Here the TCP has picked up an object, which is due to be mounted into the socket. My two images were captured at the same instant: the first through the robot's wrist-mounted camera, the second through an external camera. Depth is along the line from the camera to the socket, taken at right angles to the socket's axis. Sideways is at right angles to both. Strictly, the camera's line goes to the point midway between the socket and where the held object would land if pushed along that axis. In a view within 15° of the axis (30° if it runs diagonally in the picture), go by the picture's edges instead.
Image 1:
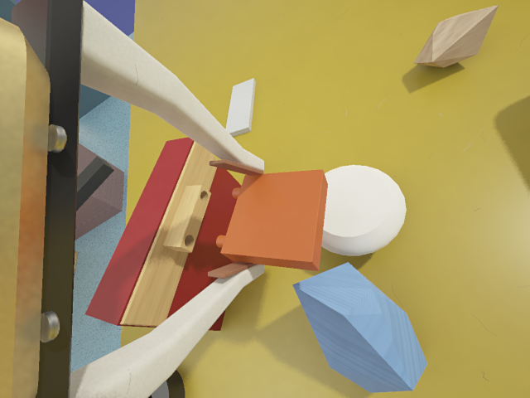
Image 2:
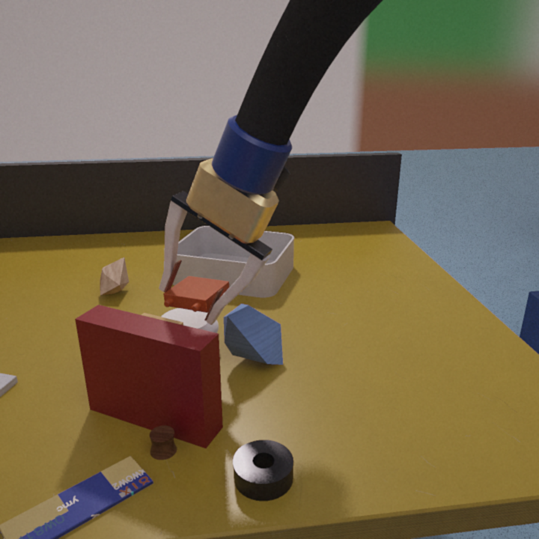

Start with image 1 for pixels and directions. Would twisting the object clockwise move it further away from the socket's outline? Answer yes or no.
Yes
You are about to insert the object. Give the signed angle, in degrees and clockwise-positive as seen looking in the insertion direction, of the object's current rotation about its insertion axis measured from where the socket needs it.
+3°
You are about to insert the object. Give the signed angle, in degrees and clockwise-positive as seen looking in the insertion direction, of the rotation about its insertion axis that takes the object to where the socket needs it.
-3°
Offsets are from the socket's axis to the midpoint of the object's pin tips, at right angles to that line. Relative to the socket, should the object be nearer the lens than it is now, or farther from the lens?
Farther
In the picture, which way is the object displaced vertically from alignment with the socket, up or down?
Up
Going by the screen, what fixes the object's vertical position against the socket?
Bring it lower
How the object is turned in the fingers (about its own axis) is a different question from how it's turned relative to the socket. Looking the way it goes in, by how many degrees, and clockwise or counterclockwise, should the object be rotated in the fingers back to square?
It should be rotated 29° counterclockwise back to square.
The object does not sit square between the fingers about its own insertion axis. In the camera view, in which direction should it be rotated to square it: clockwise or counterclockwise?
Counterclockwise
